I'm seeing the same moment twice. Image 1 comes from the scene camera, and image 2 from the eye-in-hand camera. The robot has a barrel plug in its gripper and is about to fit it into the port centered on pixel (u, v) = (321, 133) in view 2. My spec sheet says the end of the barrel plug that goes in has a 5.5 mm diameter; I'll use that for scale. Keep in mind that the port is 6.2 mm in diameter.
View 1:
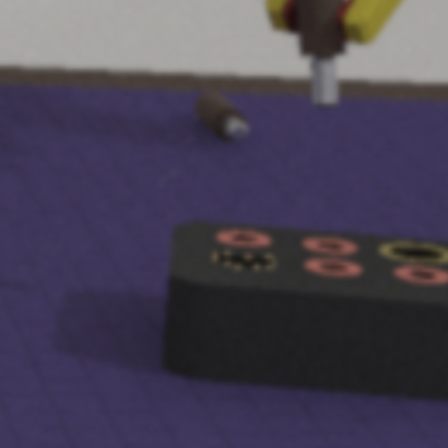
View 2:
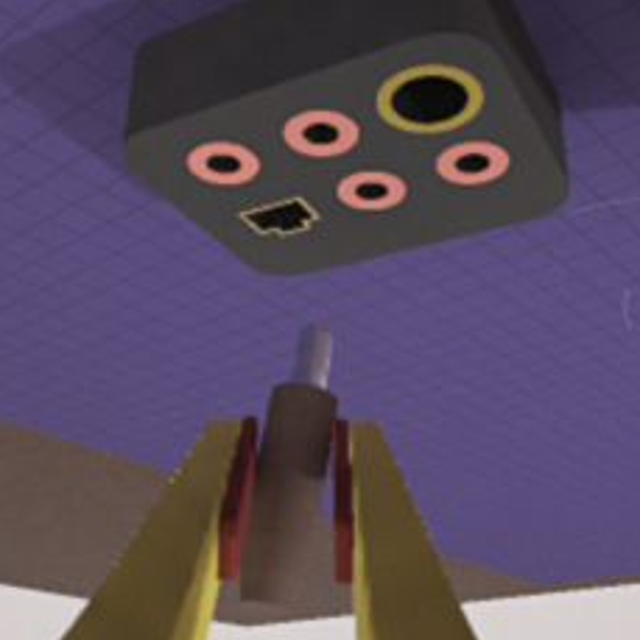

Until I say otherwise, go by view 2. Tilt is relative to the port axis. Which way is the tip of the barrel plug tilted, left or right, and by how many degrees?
Right, 9 degrees
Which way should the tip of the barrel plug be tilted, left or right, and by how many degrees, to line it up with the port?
Left, 9 degrees
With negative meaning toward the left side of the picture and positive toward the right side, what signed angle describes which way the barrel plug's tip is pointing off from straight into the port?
+9°
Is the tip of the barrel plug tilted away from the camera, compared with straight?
Yes
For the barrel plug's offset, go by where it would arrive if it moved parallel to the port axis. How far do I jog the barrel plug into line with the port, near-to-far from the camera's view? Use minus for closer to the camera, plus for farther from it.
-7.5 mm
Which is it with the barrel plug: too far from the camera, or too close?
Too far from the camera, 7.5 mm.
